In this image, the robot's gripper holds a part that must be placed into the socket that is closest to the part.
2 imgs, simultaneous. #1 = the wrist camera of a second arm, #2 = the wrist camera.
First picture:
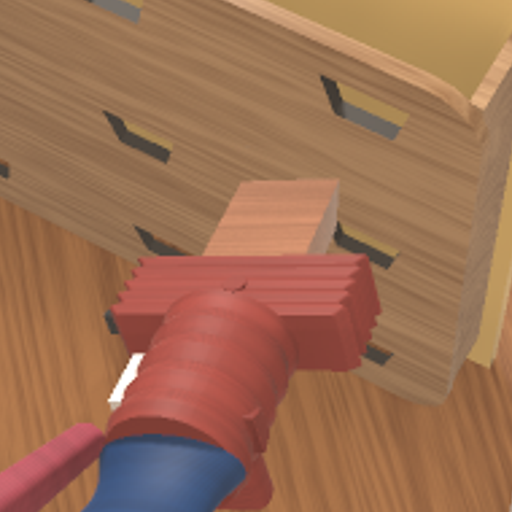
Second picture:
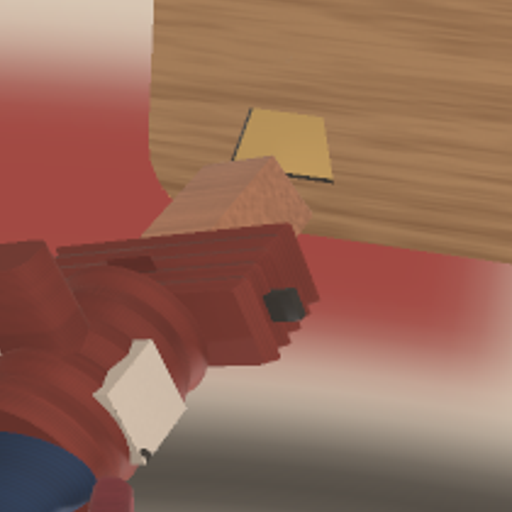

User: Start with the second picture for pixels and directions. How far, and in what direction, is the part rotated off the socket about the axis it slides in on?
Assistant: 21 degrees counterclockwise
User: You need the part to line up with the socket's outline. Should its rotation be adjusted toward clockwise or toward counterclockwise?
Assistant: It should be adjusted toward clockwise.
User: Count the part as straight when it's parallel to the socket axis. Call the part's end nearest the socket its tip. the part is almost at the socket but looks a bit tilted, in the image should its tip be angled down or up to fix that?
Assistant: its tip should be angled down.
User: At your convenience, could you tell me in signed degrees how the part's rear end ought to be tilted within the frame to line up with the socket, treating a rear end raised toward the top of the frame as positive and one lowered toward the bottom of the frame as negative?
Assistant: +20°
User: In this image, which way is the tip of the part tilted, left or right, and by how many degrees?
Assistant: Right, 14 degrees
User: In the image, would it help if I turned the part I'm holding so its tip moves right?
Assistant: No
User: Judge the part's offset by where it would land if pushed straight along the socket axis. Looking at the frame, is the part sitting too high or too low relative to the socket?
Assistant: Too low
